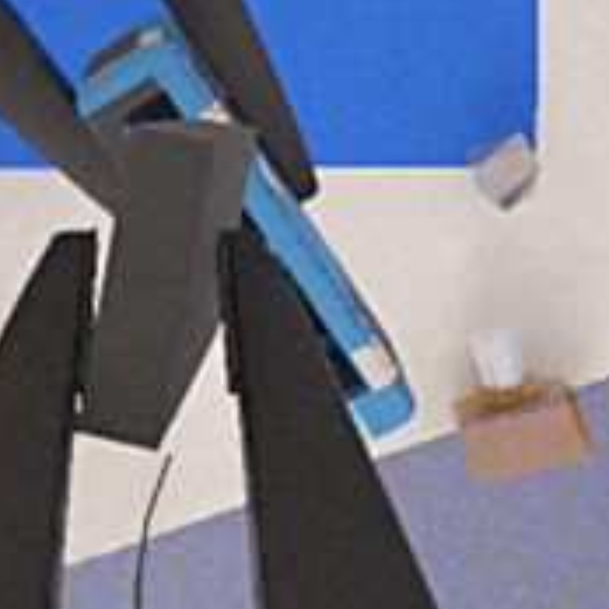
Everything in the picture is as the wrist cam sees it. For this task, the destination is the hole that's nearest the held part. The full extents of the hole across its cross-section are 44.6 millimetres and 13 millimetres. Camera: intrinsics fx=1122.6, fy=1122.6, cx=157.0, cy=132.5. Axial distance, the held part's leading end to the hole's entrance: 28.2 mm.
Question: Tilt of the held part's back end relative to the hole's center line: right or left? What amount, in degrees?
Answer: 7° left
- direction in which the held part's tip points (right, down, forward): [0.16, -0.03, 0.99]
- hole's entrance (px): (194, 181)

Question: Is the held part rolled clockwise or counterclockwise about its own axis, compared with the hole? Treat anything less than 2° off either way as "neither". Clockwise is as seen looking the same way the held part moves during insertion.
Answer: clockwise

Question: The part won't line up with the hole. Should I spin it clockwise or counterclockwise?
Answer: Spin it 43° counterclockwise.
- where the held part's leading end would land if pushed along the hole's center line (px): (204, 178)
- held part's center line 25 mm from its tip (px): (194, 240)
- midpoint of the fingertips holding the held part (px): (157, 239)

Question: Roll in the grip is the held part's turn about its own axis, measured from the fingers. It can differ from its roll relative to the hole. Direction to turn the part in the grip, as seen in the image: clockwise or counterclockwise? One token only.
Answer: counterclockwise

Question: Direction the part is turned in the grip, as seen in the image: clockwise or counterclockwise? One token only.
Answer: clockwise
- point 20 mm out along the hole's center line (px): (197, 213)
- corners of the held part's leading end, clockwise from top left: (200, 117), (257, 128), (218, 333), (162, 321)

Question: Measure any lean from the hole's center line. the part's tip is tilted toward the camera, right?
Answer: no

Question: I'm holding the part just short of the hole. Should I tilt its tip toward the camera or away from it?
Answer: Toward the camera.
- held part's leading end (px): (209, 225)
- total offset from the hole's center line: 2.3 mm
